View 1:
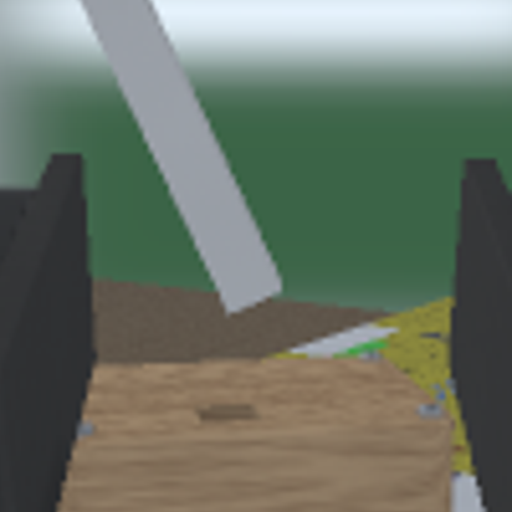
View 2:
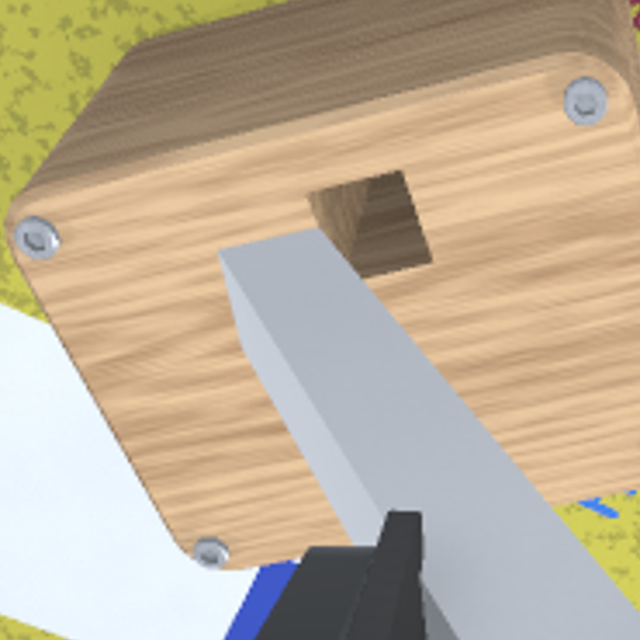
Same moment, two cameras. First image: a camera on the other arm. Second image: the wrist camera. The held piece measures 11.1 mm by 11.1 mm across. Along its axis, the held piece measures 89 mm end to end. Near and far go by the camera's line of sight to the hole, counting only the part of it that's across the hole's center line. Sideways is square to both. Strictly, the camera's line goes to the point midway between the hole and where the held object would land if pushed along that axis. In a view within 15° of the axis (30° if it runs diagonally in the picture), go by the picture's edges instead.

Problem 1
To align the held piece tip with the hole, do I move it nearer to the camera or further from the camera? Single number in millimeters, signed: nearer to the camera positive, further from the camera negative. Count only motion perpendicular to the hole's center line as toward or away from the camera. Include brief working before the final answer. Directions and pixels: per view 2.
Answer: View 2: leading end at (279, 287), hole at (370, 228)
View 1: leading end at (255, 296), hole at (227, 412)
Let g be the gap along the axis, d the offset away from view 2's camera, and s the offset to the right in view 2
s ≈ -7.8 mm
In view 2 it looks 8.9 mm out along the axis: 0.44 g + 0.9 d + 0.05 s = 8.9
In view 1 it looks 23.0 mm out along the axis: 0.96 g + 0.23 d + 0.13 s = 23.0
Solving: g = 25.5 mm, d = -2.2 mm
Final answer: -2.2
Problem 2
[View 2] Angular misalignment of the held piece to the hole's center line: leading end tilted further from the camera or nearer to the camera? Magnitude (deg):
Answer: 15 degrees further
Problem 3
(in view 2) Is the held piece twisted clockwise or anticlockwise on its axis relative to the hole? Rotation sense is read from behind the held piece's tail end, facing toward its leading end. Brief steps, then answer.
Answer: Across its leading end, its midline runs from (229, 299) to (328, 276)
Matched to the hole, that would run from (232, 308) to (326, 267)
So it's rolled about 10° clockwise
Final answer: Clockwise
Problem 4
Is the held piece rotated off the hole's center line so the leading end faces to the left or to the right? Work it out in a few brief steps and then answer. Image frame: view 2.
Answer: Leading end at (279, 287)
50 mm back along its center line: (426, 502)
If it were straight, that would be at (174, 582)
The difference has a component of 214.7 px to the right
At about 12.73 px/mm, that's 214.7 / 12.73 = 16.9 mm
Its tail end leans asin(16.9 / 50) = 20° that way, so its leading end points to the left
Final answer: Left
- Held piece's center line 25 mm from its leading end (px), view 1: (202, 183)
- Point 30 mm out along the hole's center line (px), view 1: (226, 269)
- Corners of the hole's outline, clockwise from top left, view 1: (193, 406), (253, 403), (262, 419), (200, 422)
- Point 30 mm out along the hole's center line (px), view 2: (338, 349)
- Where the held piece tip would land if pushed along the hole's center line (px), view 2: (314, 190)
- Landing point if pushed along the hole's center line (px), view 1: (256, 419)
